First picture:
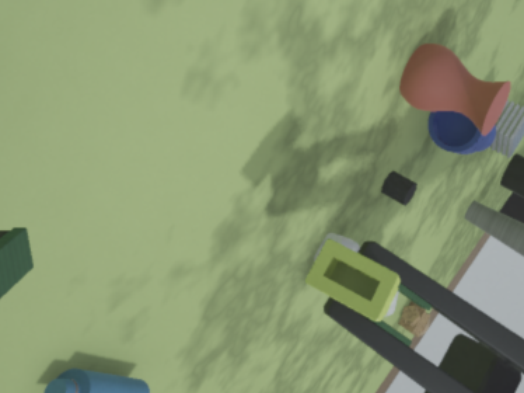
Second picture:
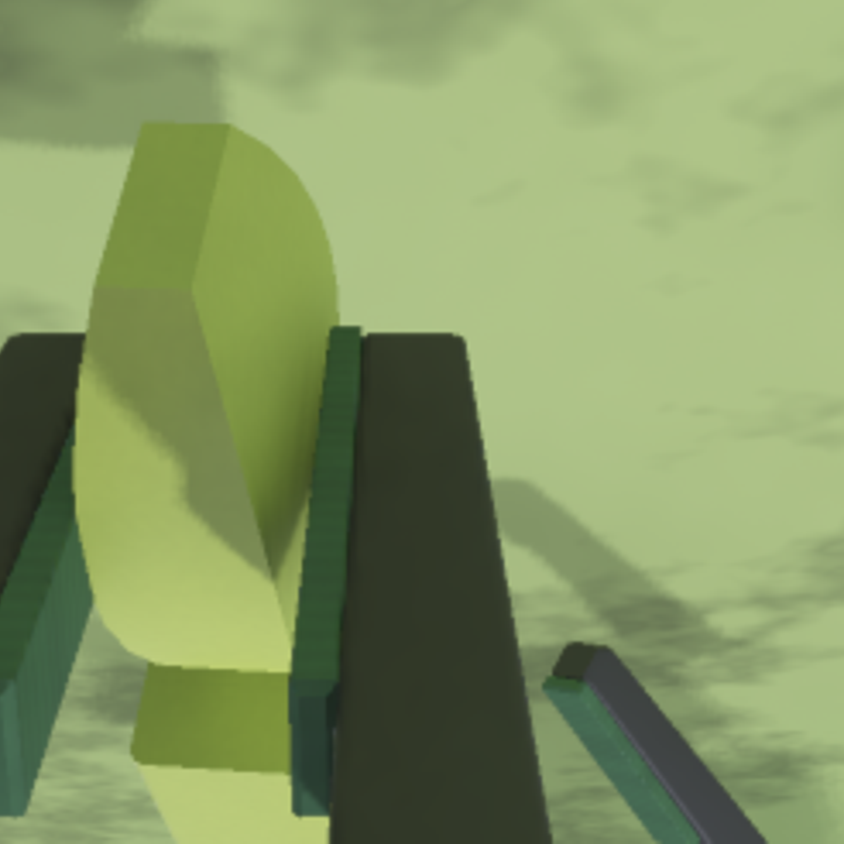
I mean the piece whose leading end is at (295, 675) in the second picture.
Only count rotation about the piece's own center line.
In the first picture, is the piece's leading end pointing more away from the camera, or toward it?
Toward
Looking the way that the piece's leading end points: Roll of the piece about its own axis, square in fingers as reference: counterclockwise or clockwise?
Clockwise
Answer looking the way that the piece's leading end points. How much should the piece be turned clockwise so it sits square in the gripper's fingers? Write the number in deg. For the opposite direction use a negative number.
-5
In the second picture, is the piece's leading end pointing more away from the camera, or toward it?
Away
